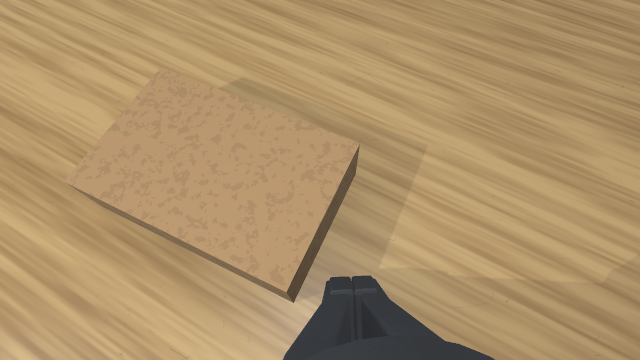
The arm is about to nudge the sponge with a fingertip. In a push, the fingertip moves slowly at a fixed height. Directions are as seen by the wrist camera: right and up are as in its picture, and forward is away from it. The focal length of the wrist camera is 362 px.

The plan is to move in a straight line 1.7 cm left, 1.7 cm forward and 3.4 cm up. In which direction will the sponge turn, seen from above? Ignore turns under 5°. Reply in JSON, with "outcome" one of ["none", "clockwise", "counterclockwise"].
{"outcome": "counterclockwise"}
